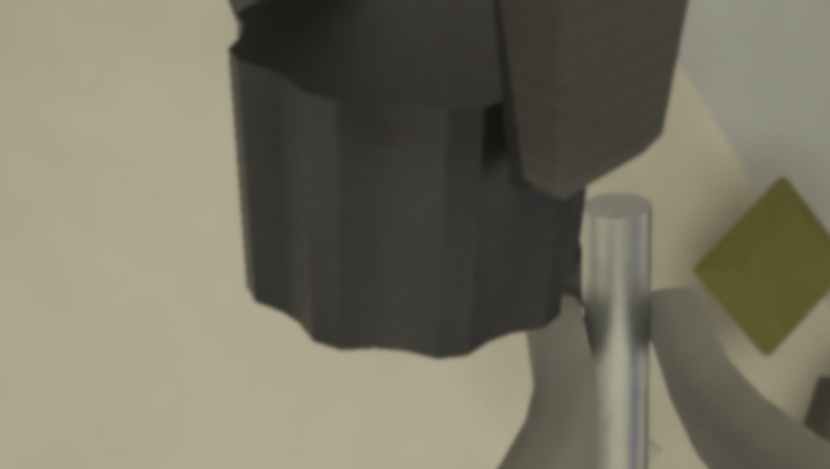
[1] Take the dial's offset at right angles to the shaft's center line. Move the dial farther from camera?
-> Yes
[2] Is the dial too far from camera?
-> No
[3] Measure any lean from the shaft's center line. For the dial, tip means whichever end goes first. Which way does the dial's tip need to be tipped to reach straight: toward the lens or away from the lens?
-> Toward the lens, by 7°.
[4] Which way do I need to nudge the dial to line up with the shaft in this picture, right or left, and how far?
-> Right, 23 mm
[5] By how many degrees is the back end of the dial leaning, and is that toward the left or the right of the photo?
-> 7°, toward the right.
